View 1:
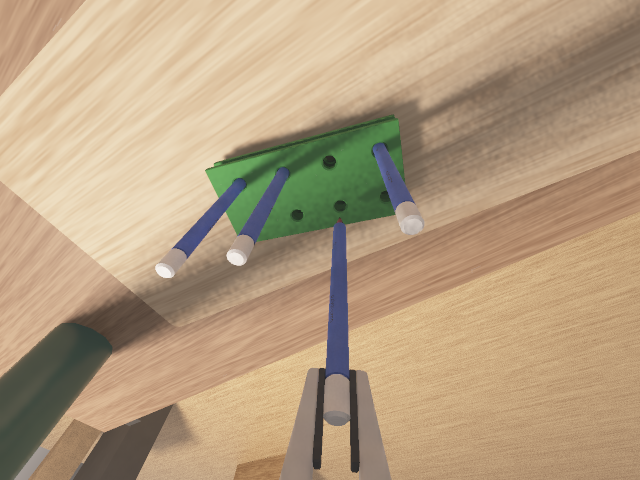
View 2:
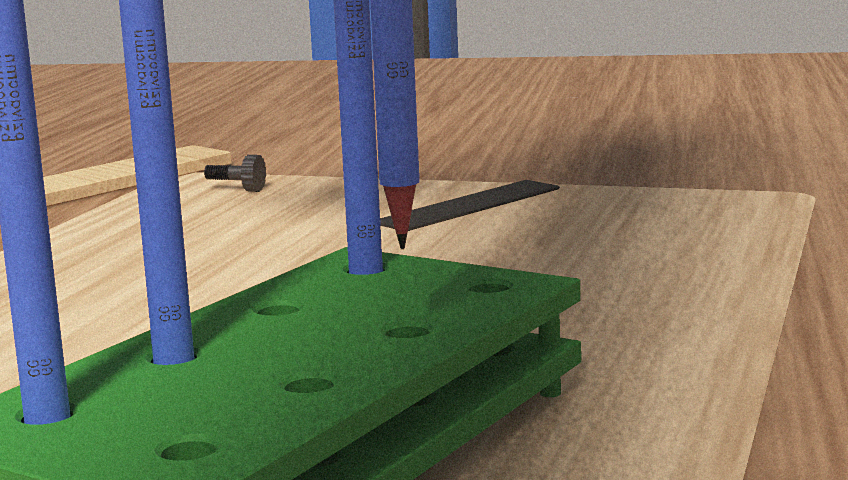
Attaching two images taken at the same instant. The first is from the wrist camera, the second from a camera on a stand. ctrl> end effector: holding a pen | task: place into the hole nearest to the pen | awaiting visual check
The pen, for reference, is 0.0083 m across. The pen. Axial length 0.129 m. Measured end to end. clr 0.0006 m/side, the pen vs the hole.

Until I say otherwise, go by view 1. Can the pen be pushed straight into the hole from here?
Yes. It's lined up and straight, so push it straight in.

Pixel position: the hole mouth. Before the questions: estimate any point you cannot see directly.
(340, 206)

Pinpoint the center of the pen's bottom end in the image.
(339, 217)

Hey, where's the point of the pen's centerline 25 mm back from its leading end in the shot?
(339, 236)

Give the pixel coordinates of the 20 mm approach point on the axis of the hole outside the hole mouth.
(340, 219)

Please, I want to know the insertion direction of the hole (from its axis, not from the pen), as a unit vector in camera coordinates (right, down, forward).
[0.08, -0.54, 0.84]

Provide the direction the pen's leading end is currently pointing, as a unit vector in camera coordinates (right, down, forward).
[0.08, -0.54, 0.84]

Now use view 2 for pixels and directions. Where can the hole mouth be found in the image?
(407, 329)

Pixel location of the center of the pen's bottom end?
(402, 248)

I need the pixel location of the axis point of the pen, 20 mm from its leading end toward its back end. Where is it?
(398, 154)

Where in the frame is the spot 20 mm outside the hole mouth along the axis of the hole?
(402, 237)

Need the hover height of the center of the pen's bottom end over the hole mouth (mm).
17.7

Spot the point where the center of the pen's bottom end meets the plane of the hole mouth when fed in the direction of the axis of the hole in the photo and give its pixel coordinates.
(406, 329)

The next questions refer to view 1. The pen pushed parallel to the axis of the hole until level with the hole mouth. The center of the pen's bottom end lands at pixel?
(340, 206)
